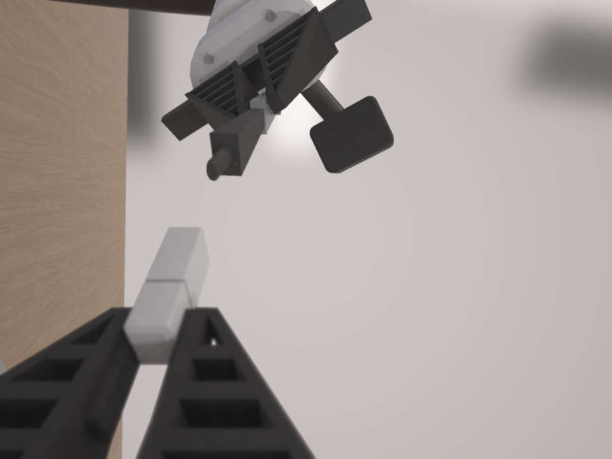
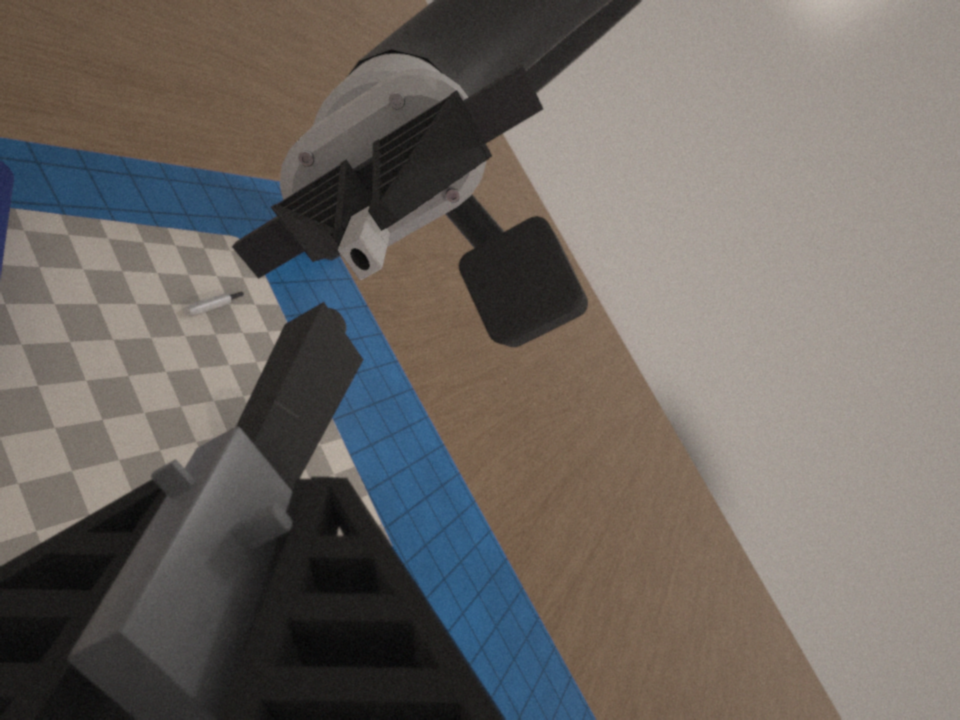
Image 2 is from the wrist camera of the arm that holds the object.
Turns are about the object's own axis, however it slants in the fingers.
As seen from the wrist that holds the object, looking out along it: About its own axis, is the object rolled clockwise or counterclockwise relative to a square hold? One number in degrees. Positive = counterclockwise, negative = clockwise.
30
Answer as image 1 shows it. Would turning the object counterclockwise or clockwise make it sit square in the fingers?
Counterclockwise
